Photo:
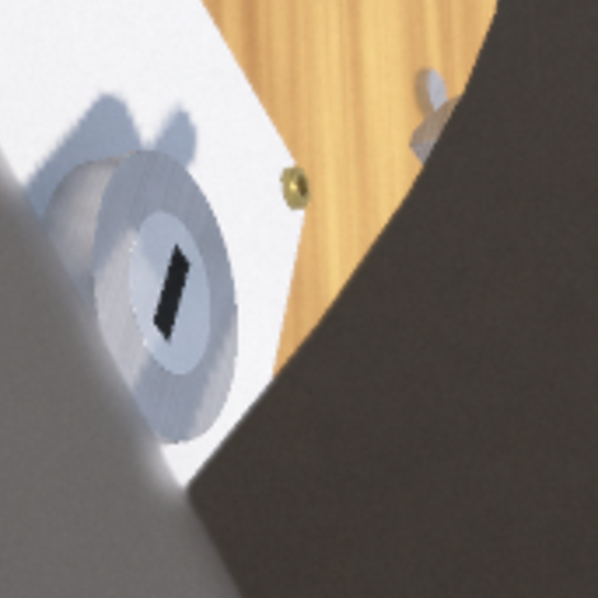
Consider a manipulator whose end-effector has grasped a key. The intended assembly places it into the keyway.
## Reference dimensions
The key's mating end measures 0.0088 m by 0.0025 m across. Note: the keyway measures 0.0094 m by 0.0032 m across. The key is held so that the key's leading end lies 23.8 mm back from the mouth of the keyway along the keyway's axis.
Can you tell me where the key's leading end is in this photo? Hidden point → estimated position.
(418, 149)
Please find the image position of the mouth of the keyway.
(171, 292)
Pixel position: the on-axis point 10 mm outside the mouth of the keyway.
(271, 271)
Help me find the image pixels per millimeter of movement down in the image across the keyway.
11.1
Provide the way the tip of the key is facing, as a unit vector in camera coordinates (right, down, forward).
[-0.86, 0.45, 0.26]
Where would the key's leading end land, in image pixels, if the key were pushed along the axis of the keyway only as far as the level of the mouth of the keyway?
(186, 200)
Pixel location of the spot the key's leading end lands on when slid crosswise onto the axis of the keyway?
(414, 242)
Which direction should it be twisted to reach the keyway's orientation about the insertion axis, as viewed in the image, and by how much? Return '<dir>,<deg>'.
counterclockwise,14
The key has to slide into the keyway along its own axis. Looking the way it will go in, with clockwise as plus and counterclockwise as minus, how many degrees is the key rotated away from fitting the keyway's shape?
+14°
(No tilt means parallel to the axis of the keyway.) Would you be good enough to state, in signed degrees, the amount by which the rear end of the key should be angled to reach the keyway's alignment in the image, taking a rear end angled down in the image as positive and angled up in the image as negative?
+13°
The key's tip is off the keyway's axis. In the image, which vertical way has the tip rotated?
Down
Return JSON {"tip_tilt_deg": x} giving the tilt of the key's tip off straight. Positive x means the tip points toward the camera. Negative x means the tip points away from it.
{"tip_tilt_deg": -5}
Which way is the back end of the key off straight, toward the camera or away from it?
Toward the camera, by 5°.
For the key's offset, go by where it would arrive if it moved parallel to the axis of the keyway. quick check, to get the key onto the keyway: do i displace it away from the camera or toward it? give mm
toward the camera, 6.3 mm
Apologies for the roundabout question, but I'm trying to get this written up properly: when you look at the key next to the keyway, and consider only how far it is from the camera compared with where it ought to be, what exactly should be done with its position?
Move it closer to the camera
